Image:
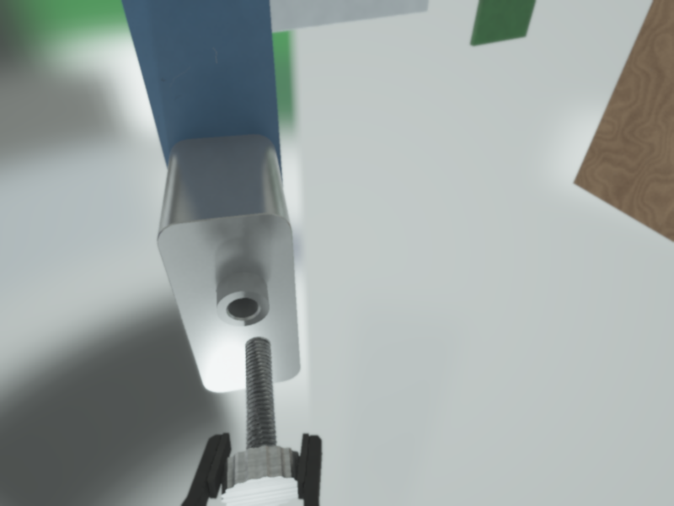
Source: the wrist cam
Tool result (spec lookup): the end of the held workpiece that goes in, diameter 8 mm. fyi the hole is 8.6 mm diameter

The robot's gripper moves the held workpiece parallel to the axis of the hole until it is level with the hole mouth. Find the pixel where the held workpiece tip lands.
[257, 336]
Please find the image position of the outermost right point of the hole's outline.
[258, 308]
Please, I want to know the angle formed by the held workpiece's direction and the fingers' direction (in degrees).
23
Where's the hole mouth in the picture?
[243, 309]
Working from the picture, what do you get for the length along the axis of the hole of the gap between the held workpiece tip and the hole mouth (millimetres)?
2.8
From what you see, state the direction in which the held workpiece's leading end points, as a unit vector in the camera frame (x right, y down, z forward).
[-0.16, -0.67, 0.72]
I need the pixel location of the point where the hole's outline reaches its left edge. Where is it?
[228, 311]
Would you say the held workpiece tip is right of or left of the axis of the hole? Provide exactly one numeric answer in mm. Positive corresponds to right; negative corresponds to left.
3.4
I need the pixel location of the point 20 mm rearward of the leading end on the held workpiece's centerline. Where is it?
[260, 405]
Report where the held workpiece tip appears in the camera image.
[257, 343]
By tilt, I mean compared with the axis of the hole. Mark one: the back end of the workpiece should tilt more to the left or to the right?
right
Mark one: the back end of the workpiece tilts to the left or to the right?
left
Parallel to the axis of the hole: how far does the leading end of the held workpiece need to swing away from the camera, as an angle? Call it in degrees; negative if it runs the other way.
1
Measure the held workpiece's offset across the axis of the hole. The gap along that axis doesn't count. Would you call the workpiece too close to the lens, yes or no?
No
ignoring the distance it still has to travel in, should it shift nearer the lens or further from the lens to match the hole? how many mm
nearer the lens, 12.9 mm
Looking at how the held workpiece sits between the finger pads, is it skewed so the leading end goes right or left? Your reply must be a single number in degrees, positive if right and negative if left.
-10
